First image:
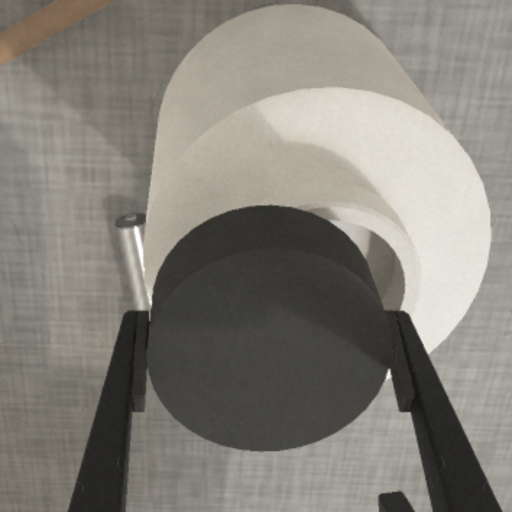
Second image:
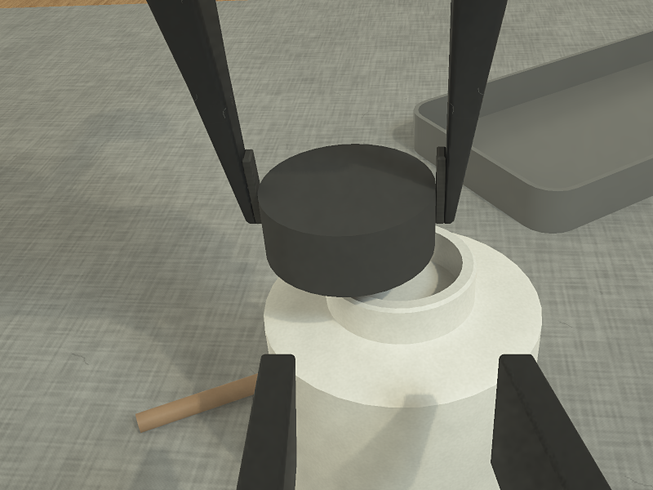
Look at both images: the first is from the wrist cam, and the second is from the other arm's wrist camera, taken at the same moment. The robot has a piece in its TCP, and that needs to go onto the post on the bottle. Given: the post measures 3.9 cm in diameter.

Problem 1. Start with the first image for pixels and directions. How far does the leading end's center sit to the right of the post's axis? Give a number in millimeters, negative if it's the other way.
-12.1
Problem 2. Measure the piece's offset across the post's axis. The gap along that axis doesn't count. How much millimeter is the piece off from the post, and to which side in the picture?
12.1 mm to the left
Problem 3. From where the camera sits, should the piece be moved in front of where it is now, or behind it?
behind
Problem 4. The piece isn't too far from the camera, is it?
No, it isn't.
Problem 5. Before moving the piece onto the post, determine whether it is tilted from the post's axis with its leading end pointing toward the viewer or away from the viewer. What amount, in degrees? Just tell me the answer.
0°
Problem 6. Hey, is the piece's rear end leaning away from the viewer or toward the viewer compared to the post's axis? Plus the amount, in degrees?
0°
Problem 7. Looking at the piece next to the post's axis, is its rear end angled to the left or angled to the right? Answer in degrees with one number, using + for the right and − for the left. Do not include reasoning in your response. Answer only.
0
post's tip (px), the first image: [323, 294]
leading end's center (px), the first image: [262, 307]
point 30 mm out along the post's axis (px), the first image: [346, 384]
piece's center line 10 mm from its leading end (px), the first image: [266, 335]
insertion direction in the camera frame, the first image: [0.00, -0.55, 0.83]
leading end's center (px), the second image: [349, 244]
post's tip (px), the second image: [399, 260]
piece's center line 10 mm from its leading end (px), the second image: [347, 211]
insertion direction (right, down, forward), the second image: [0.07, 0.81, 0.58]
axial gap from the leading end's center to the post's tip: 5.1 mm
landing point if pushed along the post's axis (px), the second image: [350, 260]
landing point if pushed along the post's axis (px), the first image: [260, 294]
